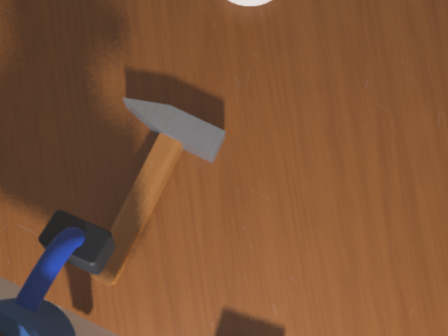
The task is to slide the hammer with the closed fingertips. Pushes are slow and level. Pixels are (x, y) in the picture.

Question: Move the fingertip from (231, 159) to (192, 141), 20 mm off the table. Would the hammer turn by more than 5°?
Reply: No

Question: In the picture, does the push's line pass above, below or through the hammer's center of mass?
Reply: Through it

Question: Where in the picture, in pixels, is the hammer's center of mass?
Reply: (177, 136)

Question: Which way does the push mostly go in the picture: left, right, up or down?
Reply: left
